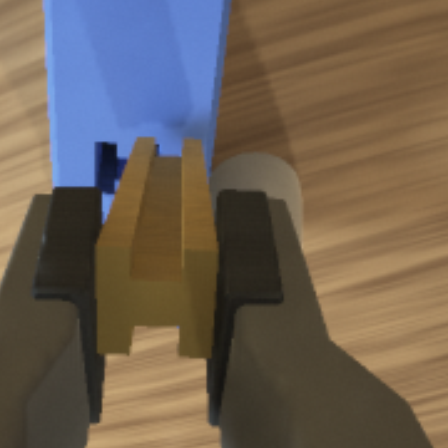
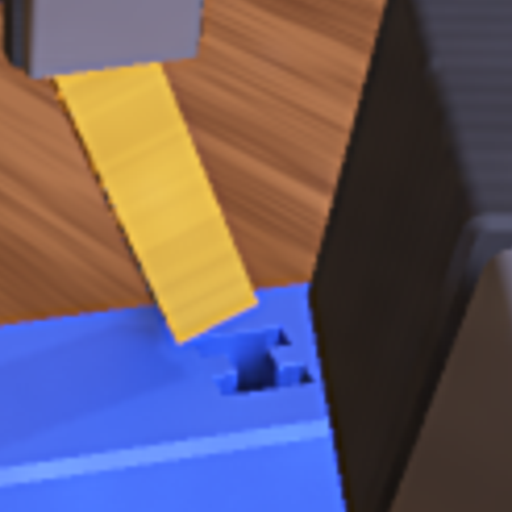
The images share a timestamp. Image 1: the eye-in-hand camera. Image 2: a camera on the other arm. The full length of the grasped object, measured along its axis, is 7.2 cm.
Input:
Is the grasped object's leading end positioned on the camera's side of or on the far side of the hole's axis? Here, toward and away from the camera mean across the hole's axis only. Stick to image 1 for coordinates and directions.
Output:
camera's side
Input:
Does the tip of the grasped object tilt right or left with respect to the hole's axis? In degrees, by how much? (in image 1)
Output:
2 degrees right
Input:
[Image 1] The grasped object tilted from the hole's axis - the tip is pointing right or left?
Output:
right
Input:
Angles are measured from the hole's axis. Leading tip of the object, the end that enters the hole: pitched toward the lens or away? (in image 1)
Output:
Away
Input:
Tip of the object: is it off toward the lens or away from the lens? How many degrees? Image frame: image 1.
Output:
Away from the lens, 23°
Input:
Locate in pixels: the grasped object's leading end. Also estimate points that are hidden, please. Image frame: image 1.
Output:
(168, 168)
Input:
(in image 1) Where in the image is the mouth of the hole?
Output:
(127, 170)
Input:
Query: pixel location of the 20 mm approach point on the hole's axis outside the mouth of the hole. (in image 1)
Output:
(122, 225)
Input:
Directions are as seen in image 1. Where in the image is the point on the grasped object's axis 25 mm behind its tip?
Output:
(165, 198)
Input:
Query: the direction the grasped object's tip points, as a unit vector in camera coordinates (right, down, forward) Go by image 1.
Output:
[0.05, -0.41, 0.91]
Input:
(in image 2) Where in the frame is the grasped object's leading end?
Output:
(201, 298)
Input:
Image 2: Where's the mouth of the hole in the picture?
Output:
(252, 360)
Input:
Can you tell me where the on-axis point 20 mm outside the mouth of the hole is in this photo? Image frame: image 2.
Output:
(262, 255)
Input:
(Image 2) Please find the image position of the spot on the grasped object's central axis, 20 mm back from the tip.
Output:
(163, 210)
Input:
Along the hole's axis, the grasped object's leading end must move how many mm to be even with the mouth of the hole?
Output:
6.5 mm
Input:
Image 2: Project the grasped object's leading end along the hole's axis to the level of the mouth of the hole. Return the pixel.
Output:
(199, 330)
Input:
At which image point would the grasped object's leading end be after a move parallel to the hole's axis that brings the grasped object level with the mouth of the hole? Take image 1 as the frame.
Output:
(168, 152)
